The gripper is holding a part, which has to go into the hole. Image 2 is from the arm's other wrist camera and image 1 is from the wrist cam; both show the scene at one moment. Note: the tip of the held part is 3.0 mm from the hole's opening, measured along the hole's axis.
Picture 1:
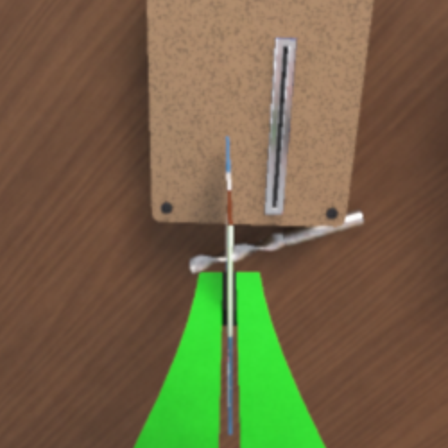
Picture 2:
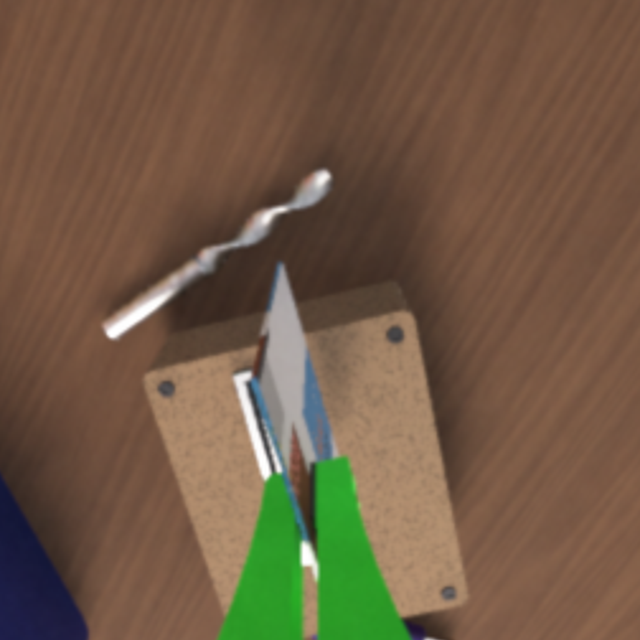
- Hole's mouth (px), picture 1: (280, 132)
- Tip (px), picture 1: (227, 211)
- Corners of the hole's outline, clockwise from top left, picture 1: (283, 49), (288, 49), (277, 206), (272, 206)
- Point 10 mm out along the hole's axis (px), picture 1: (282, 138)
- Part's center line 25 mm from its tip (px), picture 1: (228, 237)
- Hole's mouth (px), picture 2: (274, 474)
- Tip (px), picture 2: (310, 366)
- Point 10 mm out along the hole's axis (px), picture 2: (273, 491)
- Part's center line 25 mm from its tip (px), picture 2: (310, 401)
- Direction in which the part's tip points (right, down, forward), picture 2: [0.01, -0.42, 0.91]
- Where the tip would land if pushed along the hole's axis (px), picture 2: (310, 363)
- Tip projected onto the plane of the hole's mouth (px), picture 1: (227, 209)

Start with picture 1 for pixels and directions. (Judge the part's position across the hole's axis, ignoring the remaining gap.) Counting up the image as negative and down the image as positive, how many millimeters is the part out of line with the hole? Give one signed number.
+27.6 mm

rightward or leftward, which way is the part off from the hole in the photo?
leftward

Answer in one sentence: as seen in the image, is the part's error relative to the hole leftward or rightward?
Its error is leftward.

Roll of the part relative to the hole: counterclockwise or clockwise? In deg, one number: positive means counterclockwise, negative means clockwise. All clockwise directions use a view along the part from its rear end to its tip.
2

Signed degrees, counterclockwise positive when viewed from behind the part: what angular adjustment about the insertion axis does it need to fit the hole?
-2
